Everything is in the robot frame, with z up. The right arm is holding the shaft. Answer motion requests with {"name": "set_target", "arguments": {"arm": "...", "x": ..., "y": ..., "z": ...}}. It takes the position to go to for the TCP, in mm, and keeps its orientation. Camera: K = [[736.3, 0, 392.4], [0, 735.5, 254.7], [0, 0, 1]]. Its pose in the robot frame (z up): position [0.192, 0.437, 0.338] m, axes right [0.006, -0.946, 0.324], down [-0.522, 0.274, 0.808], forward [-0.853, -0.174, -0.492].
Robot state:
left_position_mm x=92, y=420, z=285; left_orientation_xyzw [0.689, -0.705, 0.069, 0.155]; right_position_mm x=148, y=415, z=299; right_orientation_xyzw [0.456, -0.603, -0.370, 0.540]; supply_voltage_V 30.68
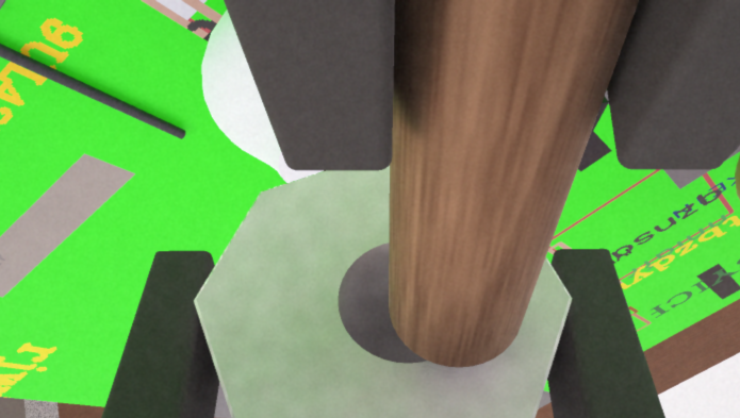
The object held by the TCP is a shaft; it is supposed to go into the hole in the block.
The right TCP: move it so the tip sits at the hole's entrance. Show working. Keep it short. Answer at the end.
Now at x=148, y=415, z=299
Move by x=0, y=5, z=-4
x: 148 + 0 = 148
y: 415 + 5 = 420
z: 299 - 4 = 295
Answer: {"name": "set_target", "arguments": {"arm": "right", "x": 148, "y": 420, "z": 295}}
